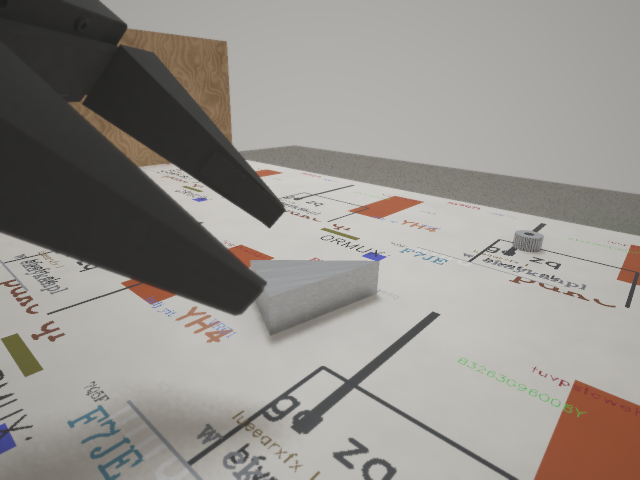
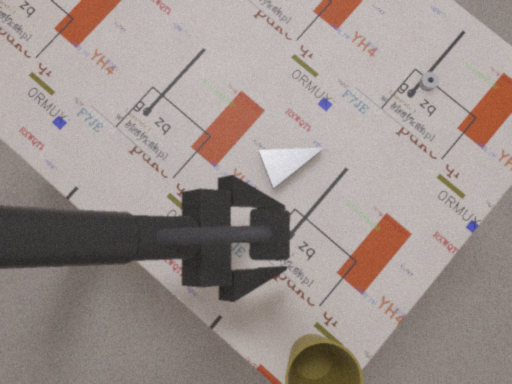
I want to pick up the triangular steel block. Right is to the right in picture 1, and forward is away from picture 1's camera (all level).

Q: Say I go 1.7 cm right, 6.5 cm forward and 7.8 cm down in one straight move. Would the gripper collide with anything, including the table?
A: Yes.
